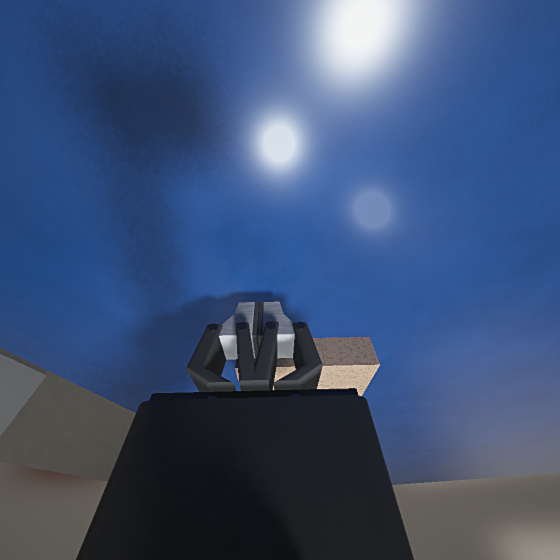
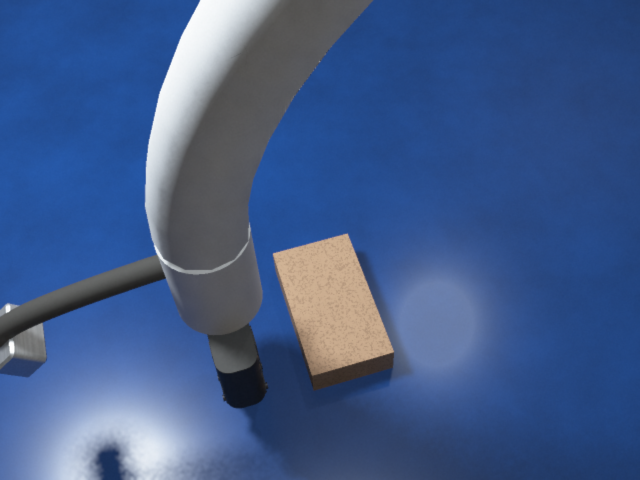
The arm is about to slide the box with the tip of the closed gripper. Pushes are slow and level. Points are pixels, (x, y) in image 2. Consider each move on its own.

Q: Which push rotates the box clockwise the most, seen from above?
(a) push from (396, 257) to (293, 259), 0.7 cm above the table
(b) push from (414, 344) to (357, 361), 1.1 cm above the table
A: (b)
